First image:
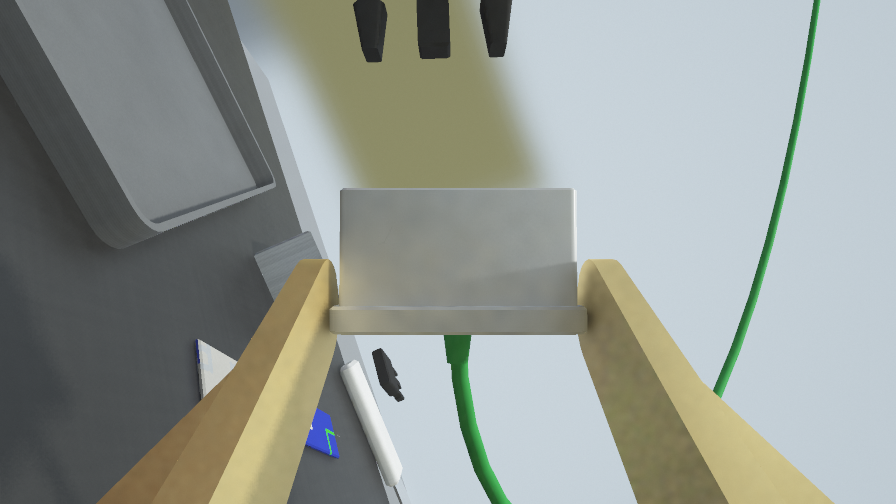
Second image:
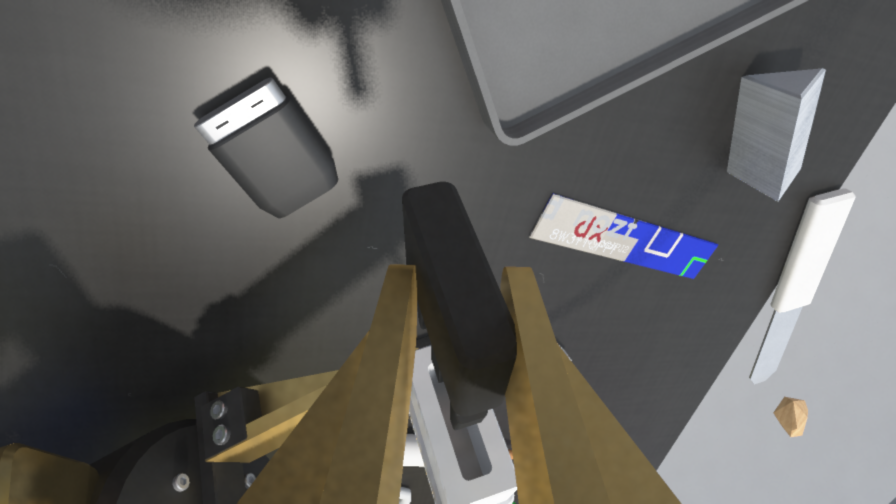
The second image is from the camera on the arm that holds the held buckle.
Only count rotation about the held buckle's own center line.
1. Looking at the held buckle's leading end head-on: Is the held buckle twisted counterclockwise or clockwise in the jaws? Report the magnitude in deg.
19 degrees clockwise
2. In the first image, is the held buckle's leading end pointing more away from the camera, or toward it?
Toward
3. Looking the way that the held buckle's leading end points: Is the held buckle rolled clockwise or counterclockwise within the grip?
Counterclockwise
